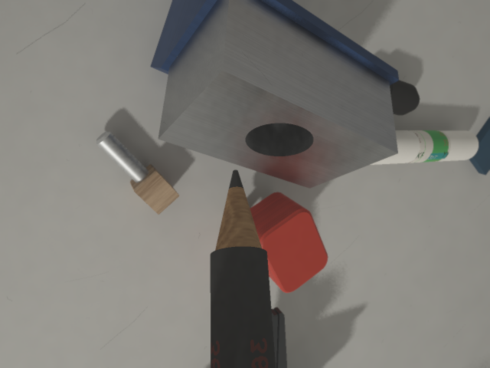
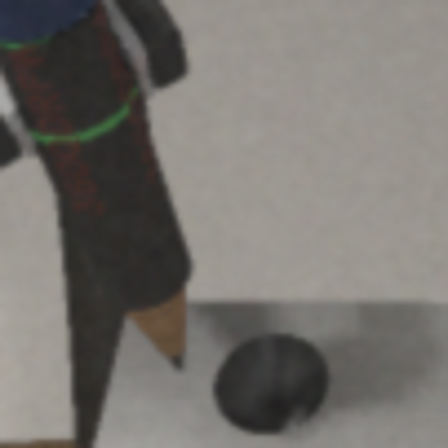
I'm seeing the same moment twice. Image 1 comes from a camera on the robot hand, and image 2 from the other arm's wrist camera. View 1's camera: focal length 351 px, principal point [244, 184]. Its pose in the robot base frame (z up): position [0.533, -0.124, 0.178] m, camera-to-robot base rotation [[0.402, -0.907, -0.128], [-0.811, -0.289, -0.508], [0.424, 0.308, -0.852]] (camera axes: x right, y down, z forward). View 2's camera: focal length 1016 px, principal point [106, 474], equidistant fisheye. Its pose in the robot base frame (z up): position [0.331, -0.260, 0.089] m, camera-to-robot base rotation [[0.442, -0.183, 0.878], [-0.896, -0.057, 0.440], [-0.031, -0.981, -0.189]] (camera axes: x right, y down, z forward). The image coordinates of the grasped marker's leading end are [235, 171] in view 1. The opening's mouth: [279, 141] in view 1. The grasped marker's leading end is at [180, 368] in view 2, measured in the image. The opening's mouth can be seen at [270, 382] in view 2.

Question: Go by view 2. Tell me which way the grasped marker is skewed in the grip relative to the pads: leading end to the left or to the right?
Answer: Left

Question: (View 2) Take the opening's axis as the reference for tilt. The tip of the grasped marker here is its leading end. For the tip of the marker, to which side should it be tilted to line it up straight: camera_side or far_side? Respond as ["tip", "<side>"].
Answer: ["tip", "far_side"]
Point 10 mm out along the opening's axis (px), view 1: [278, 165]
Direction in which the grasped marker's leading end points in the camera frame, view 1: [-0.05, -0.90, 0.42]
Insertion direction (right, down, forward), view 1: [0.05, -0.93, 0.37]
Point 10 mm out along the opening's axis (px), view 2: [260, 358]
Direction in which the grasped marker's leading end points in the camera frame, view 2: [0.28, 0.51, 0.82]
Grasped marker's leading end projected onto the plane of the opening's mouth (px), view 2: [199, 402]
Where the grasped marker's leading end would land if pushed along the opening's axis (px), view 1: [237, 134]

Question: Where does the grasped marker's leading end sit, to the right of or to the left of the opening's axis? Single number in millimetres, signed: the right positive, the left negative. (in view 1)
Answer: -15.3

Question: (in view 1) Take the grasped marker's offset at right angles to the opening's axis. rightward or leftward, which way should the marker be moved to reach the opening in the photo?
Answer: rightward
